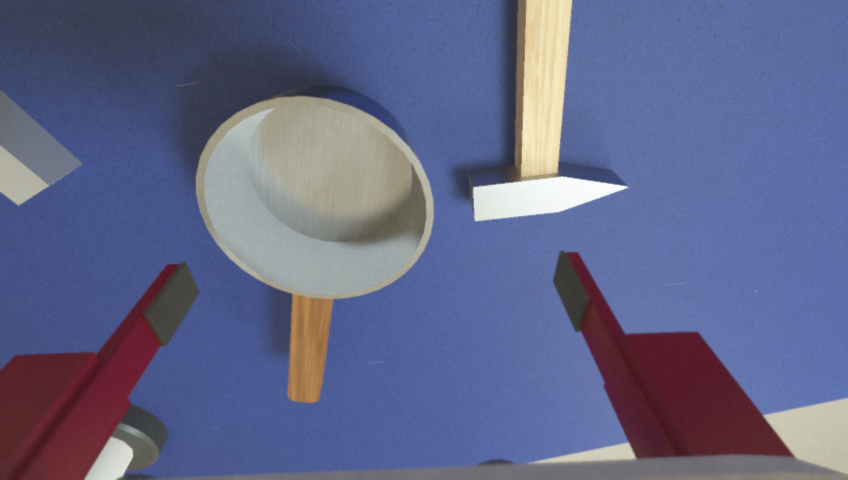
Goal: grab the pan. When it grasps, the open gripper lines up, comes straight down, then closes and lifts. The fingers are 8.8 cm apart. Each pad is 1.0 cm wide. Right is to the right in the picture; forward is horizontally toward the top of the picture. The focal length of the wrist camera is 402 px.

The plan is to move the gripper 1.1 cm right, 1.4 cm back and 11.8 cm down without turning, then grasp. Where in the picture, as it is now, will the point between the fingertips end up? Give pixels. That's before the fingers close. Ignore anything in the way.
(414, 142)

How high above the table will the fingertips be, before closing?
1.8 cm

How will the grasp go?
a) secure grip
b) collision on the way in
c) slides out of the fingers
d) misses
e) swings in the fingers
e
